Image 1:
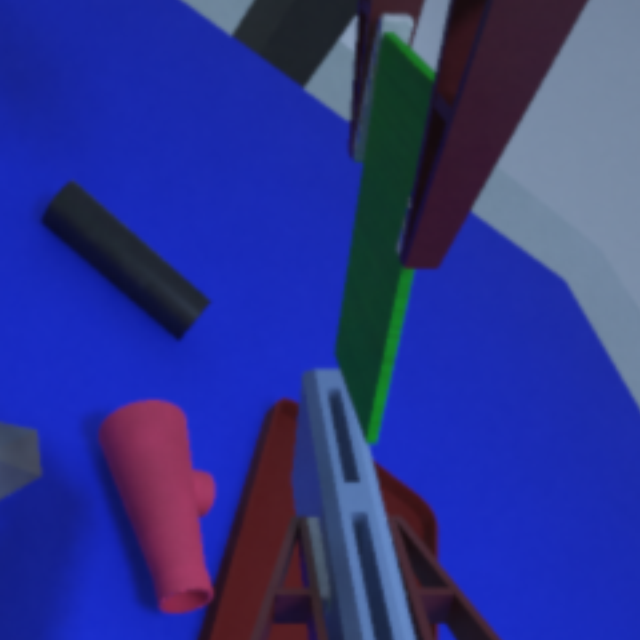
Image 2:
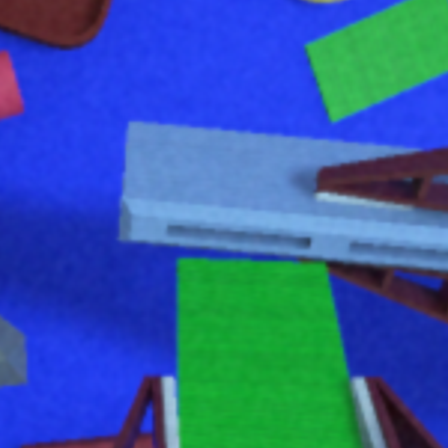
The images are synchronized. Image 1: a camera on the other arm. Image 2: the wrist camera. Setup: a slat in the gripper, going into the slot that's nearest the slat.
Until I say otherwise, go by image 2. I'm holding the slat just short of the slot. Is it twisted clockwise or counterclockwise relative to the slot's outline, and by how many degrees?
Counterclockwise, 4.1 degrees.
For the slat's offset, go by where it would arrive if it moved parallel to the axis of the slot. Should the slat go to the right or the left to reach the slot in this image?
The left
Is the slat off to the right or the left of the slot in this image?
The right
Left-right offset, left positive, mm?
-2.0 mm
